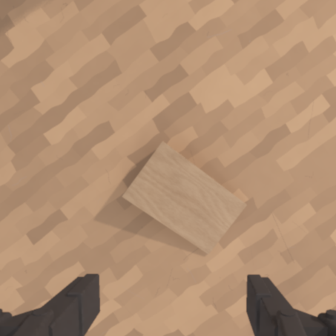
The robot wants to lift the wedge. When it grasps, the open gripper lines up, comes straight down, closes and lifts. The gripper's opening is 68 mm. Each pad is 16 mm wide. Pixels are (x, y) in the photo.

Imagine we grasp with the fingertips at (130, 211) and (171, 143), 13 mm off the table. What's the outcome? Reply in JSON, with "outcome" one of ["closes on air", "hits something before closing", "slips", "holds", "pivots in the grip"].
{"outcome": "holds"}
